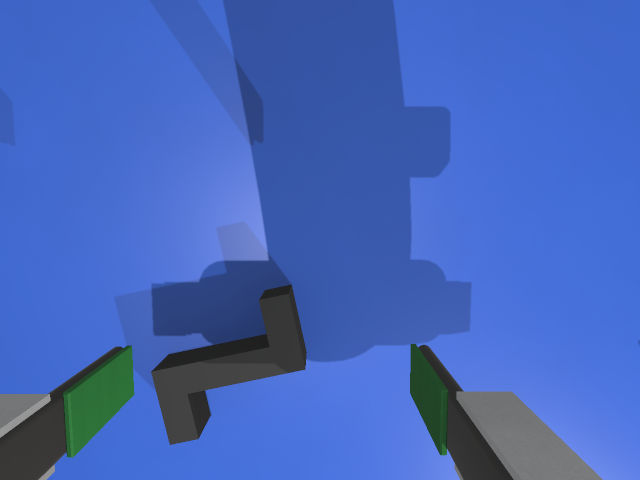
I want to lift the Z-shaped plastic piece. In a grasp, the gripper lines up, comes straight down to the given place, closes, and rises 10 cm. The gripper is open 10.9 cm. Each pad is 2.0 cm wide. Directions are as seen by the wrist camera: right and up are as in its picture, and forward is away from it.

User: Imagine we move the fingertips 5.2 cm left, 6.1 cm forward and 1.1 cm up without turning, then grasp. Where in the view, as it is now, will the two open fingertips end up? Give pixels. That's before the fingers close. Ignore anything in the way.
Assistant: [90, 314] and [289, 313]

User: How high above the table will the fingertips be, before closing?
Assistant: 0.6 cm

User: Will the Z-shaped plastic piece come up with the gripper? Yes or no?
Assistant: No

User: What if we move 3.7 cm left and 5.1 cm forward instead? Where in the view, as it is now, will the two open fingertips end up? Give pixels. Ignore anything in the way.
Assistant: [107, 338] and [317, 337]

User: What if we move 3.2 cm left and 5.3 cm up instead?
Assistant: [53, 236] and [329, 234]
